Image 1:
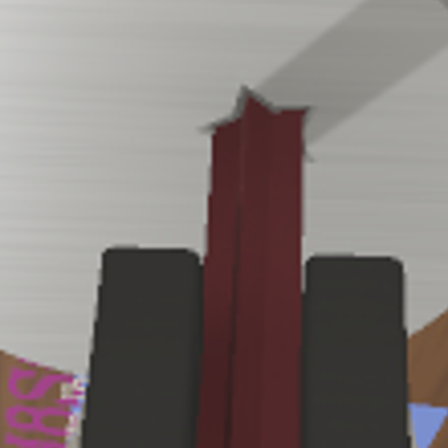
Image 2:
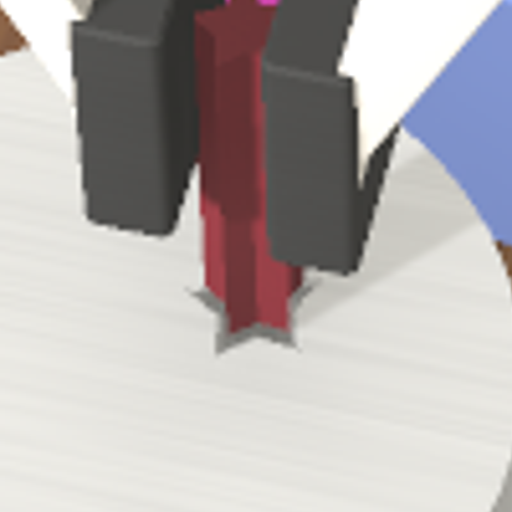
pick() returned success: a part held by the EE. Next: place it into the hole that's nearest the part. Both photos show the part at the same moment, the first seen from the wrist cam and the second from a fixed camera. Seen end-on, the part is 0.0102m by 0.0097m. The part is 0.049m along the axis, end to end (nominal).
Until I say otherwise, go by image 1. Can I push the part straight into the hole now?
Not yet. Shift the part 1 mm further from the camera. Then guide it straight in.
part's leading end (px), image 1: (262, 129)
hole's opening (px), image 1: (262, 132)
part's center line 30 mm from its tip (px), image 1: (253, 359)
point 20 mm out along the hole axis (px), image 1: (256, 278)
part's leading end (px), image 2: (256, 297)
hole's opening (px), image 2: (254, 302)
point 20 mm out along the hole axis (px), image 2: (250, 196)
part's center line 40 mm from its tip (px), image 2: (247, 78)
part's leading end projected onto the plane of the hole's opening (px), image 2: (256, 298)
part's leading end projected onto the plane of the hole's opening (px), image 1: (263, 128)
